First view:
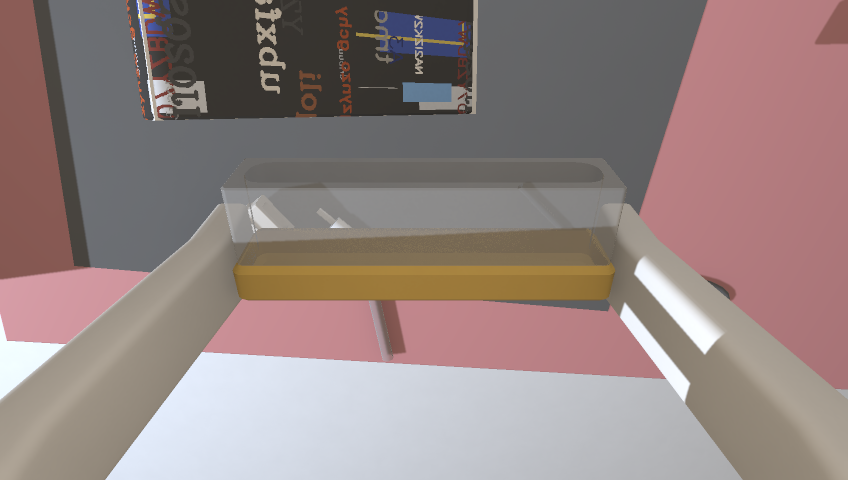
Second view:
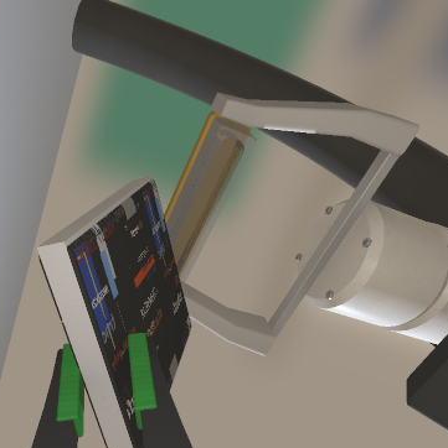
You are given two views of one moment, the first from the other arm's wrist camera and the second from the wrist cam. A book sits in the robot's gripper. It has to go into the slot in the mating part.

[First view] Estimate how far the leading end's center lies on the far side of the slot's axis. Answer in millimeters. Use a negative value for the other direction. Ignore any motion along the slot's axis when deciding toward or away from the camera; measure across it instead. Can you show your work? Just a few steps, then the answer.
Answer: The first view: leading end at (337, 116), slot at (423, 171)
The second view: leading end at (164, 259), slot at (196, 221)
Let g be the gap along the axis, d the offset away from the first view's camera, and s the offset to the right in the first view
s ≈ -19.8 mm
In the first view it looks 13.2 mm out along the axis: 0.92 g + 0.4 d + 0.04 s = 13.2
In the second view it looks -20.2 mm across the axis (right is positive): -0.82 d + 0.57 s = -20.2
Solving: g = 10.5 mm, d = 10.9 mm
So: 10.9
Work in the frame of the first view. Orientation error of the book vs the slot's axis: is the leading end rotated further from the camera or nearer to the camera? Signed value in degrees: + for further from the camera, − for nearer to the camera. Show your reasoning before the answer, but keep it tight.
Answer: If it were straight, the book would be seen about 73° from end-on
It's seen about 89° from end-on
Its rear end leans 89 - 73 = 16° further from the camera, so its leading end points nearer to the camera
So: -16
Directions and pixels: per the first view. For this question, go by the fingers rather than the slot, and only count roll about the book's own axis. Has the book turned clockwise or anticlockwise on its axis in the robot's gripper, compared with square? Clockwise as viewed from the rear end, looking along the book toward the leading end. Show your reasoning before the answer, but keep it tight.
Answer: Across its leading end, its midline runs from (147, 120) to (464, 113)
Square in the fingers, that would run from (144, 119) to (476, 113)
So it's rolled about 8° anticlockwise
So: anticlockwise
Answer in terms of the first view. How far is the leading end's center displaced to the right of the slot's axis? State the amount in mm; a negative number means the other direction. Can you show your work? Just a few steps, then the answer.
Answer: Leading end at (337, 116), slot at (423, 171)
Gap along the axis ≈ 10.4 mm
Pushed straight in, it lands at (340, 157)
Its miss has a component of 82.2 px to the left
Scale that way ≈ 4.15 px/mm
Offset = 82.2 / 4.15 = 19.8 mm
So: -19.8
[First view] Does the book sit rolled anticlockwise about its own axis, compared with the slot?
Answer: yes
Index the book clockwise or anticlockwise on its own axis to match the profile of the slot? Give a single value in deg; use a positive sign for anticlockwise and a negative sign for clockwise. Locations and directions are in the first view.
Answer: -38
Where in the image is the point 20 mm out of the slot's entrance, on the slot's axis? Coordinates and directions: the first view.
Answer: (423, 85)
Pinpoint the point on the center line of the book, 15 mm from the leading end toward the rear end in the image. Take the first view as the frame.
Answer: (333, 49)
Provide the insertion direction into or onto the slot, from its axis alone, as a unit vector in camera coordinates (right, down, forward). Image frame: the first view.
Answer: [0.00, 0.86, 0.52]
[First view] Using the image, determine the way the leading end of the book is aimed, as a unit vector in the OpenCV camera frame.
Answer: [0.01, 0.97, 0.26]
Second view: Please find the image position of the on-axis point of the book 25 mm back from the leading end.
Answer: (152, 279)
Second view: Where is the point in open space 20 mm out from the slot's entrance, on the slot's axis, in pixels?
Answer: (201, 237)
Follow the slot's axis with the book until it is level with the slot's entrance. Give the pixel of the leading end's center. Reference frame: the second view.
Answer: (163, 250)
